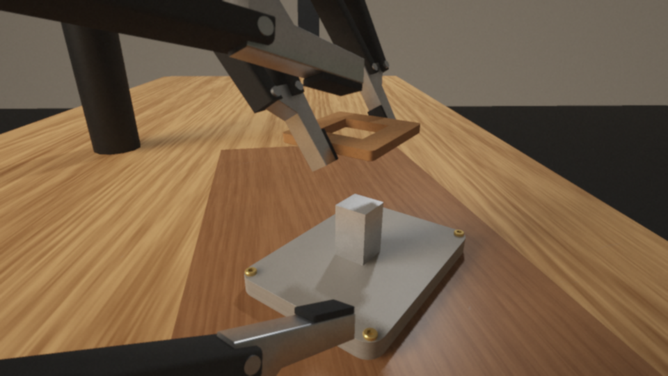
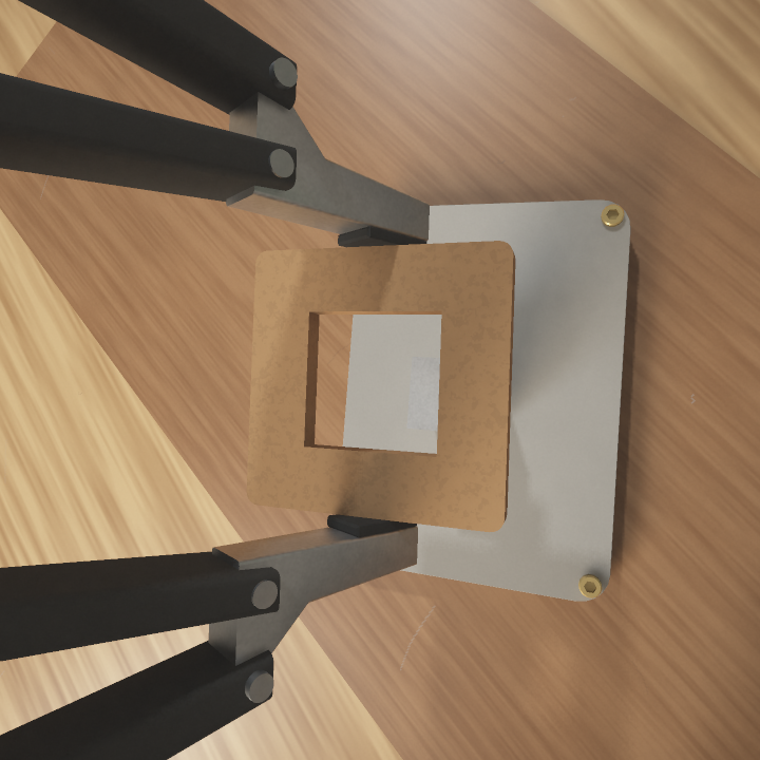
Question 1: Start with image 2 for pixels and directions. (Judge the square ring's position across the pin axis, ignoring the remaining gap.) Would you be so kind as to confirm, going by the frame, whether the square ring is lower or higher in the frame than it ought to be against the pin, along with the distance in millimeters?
Higher, 1.8 mm
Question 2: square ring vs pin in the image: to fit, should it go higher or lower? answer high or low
low
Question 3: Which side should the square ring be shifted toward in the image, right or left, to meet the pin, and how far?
Right, 6.5 mm
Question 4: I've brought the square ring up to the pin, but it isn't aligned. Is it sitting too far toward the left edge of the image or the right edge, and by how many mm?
The left edge, 6.5 mm
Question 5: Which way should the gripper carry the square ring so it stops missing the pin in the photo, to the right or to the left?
It should carry it to the right.
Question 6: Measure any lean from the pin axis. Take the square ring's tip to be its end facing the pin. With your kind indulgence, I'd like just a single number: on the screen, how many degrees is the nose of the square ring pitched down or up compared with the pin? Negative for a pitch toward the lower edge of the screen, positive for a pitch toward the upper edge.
+2.2°
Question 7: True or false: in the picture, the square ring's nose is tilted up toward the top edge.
True
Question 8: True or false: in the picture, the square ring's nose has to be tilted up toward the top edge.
False
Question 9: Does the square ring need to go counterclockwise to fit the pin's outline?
No
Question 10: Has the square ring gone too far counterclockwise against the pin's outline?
Yes
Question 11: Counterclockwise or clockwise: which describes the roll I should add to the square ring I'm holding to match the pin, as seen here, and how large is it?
Clockwise, 1.7°.
